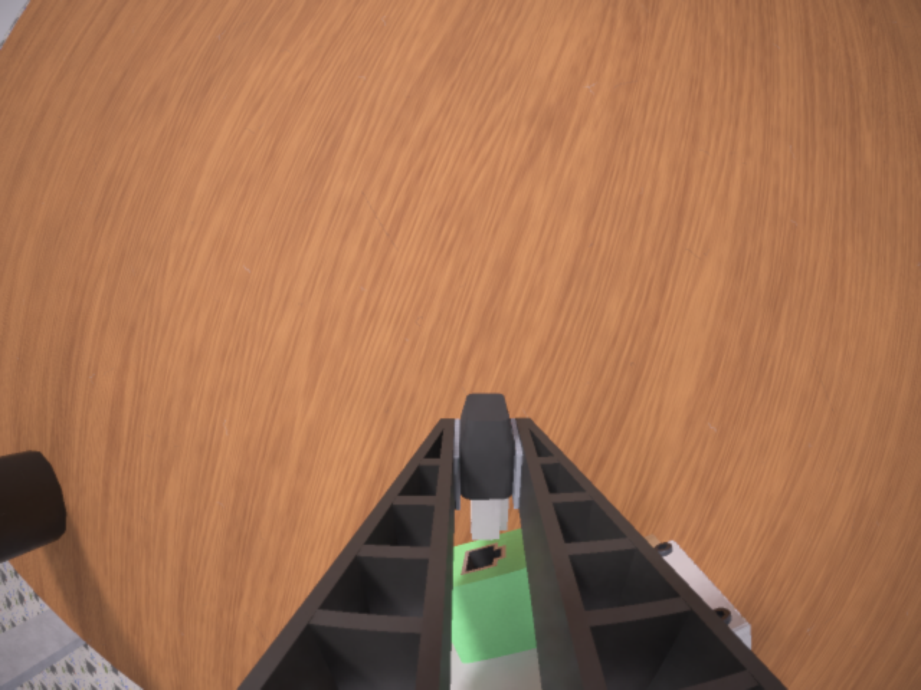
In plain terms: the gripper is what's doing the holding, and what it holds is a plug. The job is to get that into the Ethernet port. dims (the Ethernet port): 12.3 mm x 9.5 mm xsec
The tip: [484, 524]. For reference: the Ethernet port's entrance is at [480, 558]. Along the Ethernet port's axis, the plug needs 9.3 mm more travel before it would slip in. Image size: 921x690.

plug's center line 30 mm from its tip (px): [486, 421]
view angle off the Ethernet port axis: 66.0°
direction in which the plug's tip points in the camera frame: [0.01, 0.94, 0.34]
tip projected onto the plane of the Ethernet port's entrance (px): [495, 555]
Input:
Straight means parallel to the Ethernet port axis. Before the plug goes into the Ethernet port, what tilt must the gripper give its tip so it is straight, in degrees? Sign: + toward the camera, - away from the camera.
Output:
+23.7°
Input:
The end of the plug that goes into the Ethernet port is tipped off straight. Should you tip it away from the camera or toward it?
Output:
toward
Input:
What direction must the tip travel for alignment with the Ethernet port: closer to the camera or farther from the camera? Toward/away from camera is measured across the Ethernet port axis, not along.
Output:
farther
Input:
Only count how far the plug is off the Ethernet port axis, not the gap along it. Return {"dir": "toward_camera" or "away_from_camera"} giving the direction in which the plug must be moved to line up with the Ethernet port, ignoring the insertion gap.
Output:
{"dir": "away_from_camera"}
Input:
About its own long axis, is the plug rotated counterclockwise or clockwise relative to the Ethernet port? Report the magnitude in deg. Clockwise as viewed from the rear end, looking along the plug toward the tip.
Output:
counterclockwise, 1.3°
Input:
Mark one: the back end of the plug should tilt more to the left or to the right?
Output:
left
